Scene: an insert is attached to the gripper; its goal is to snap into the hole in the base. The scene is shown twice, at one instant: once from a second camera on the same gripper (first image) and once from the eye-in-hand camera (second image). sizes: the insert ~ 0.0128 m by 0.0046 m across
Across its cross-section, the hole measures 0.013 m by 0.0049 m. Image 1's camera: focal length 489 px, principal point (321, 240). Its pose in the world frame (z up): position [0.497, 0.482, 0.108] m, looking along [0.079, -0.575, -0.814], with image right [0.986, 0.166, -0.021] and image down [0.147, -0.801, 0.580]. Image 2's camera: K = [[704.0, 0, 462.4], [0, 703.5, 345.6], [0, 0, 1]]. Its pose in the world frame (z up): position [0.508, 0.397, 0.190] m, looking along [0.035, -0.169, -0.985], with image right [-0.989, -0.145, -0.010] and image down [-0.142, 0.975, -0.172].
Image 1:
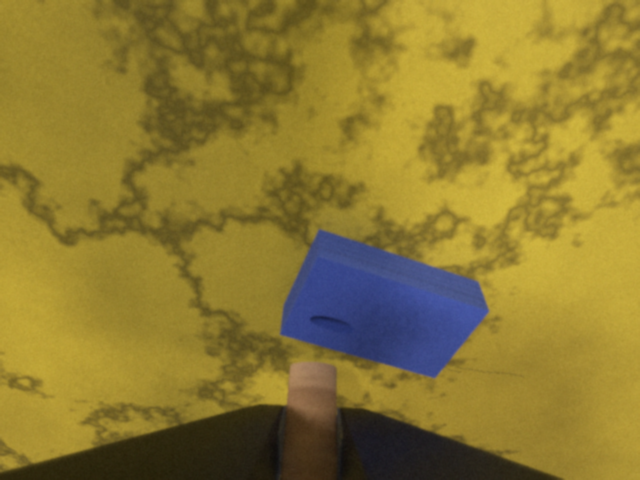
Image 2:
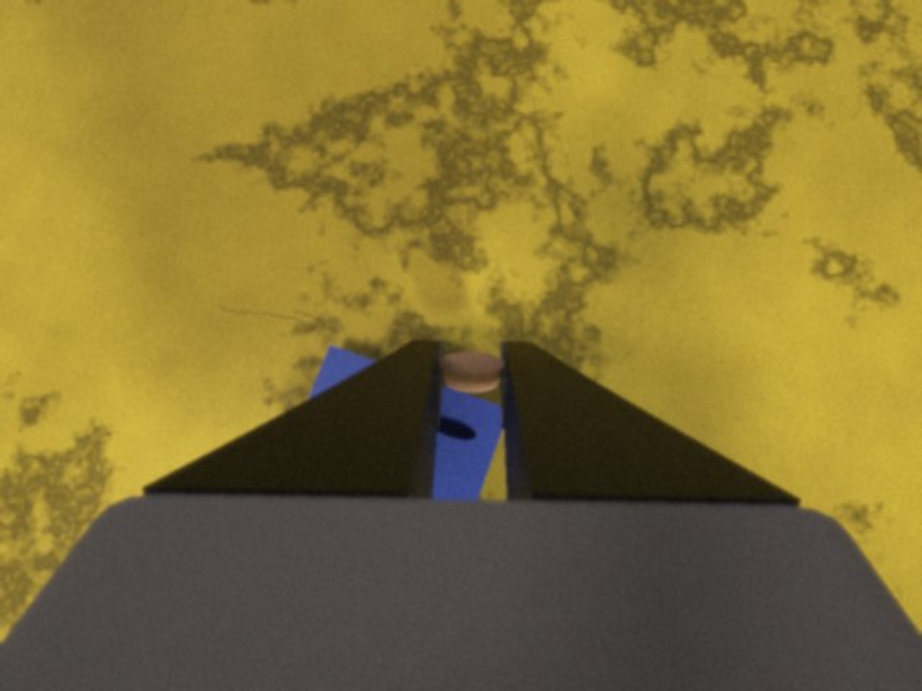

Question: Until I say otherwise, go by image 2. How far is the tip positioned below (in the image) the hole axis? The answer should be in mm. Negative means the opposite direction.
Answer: -10.4
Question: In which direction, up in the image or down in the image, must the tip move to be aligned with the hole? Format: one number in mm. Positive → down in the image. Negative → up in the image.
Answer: 10.4
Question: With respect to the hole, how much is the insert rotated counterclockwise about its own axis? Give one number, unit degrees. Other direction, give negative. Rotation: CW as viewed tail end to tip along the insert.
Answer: 19
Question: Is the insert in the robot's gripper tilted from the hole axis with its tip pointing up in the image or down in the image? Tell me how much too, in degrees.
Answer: 0°
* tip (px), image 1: (313, 367)
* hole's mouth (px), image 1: (332, 324)
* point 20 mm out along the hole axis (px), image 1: (332, 384)
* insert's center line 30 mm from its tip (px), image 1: (309, 472)
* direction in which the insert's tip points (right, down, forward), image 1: [0.02, -0.57, 0.82]
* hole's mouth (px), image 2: (451, 427)
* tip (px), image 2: (471, 383)
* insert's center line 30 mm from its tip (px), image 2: (471, 366)
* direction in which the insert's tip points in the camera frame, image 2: [0.01, 0.17, 0.99]
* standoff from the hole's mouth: 6.2 mm
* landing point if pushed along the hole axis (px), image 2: (471, 386)
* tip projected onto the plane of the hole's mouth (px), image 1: (313, 350)
